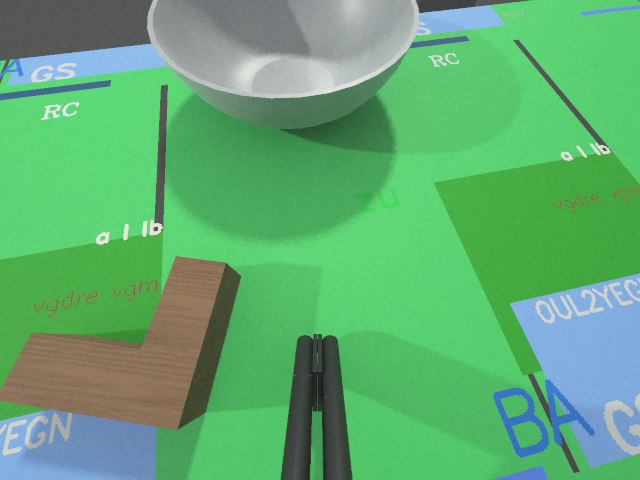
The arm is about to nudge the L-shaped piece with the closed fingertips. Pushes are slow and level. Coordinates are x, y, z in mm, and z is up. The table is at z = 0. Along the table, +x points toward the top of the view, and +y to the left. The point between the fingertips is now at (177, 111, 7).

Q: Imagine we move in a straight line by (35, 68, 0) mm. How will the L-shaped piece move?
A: It slides, and turns counterclockwise by about 20° (seen from above).

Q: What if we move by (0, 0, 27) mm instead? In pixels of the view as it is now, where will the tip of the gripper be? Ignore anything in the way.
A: (317, 354)
